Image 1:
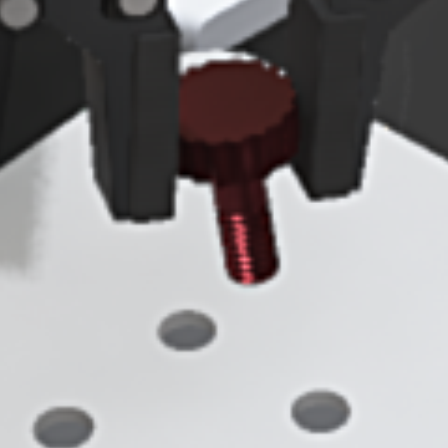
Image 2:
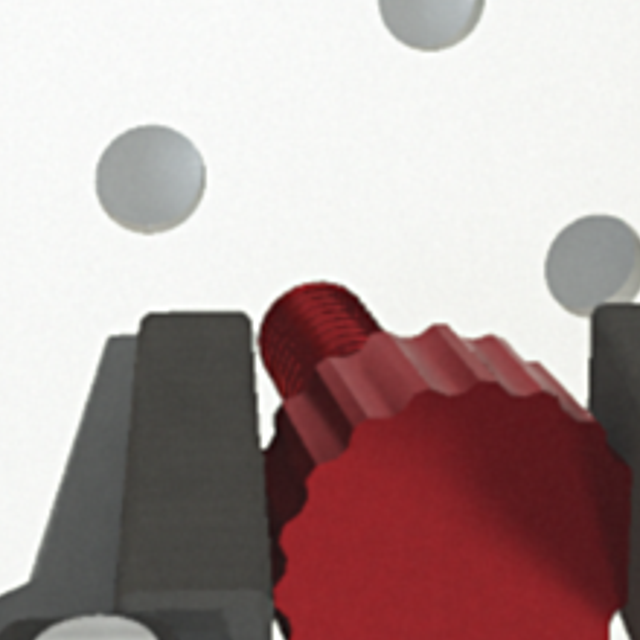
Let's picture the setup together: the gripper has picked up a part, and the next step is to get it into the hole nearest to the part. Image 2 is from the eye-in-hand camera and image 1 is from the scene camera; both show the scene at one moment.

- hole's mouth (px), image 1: [320, 411]
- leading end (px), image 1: [253, 269]
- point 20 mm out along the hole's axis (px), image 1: [318, 316]
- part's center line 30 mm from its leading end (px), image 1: [224, 101]
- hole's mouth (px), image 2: [150, 179]
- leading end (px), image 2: [313, 335]
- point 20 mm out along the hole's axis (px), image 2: [174, 244]
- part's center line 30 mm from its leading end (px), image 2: [462, 561]
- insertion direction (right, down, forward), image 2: [-0.14, -0.12, 0.98]
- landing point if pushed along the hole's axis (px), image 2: [253, 229]
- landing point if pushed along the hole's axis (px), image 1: [259, 403]
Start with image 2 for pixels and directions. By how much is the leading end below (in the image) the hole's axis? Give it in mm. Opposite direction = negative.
4.4
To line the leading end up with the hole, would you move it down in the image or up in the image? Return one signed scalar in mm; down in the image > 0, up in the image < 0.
-4.4
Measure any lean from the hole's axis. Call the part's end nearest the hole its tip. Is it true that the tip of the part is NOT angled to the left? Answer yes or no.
no
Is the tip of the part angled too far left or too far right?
Too far left
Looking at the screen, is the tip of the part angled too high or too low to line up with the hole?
Too high
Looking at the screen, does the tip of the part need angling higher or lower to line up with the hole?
Lower
